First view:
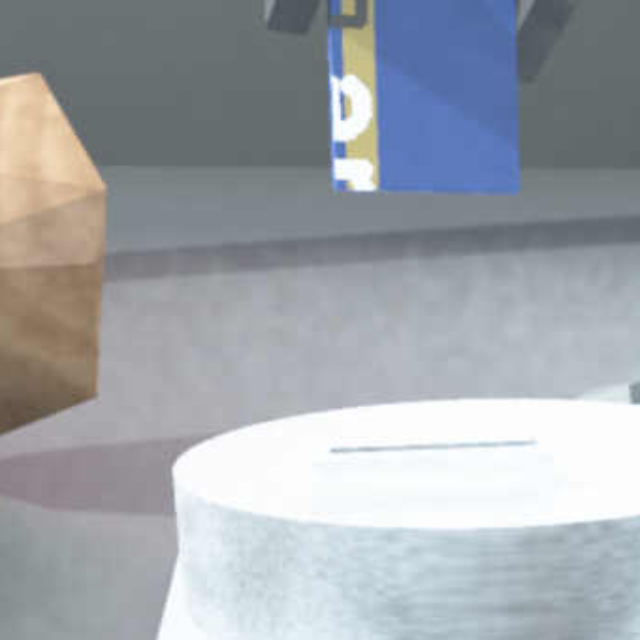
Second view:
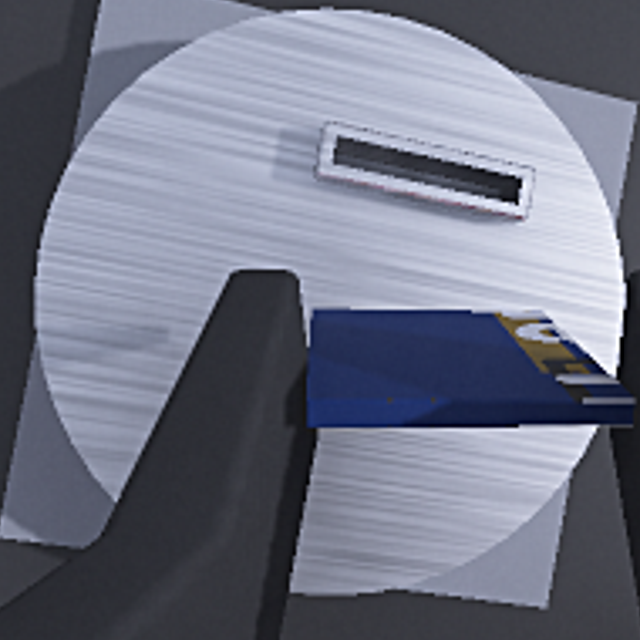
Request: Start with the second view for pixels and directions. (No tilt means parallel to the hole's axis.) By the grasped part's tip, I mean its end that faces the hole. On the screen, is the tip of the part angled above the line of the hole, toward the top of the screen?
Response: Yes

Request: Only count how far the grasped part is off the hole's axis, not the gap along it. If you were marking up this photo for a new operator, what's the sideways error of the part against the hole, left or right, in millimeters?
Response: Left, 5.1 mm

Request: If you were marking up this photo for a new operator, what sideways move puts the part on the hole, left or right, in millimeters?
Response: Right, 5.1 mm

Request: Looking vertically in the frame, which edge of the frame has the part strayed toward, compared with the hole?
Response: The bottom edge

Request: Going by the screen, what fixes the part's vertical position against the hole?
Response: Bring it higher

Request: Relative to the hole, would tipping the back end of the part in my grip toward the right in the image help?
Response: Yes

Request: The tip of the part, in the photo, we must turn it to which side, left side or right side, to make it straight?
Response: left

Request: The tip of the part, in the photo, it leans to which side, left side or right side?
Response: right

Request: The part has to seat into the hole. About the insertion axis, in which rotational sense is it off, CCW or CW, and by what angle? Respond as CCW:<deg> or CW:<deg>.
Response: CCW:10

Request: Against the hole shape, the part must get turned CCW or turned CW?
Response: CW

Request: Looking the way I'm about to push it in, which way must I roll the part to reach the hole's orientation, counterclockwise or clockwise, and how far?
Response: Clockwise, 10°.
